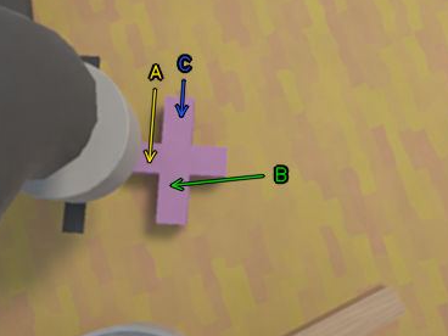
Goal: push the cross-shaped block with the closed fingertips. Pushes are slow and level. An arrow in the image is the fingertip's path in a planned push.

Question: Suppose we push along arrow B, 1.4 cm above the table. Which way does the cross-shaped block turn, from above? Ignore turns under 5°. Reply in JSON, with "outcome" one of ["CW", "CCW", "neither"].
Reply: {"outcome": "CW"}

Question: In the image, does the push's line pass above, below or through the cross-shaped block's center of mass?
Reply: Below it

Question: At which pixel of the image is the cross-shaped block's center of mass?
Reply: (176, 160)

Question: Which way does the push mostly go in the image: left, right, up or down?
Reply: left
